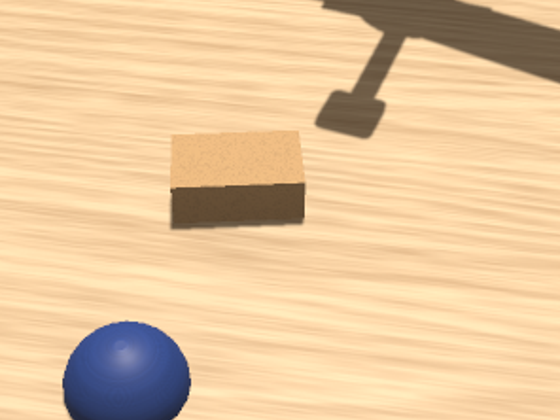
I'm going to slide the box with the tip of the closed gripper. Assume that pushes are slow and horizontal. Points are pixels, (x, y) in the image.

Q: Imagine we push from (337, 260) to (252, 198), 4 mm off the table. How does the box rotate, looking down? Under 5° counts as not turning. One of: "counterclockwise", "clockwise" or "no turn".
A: counterclockwise
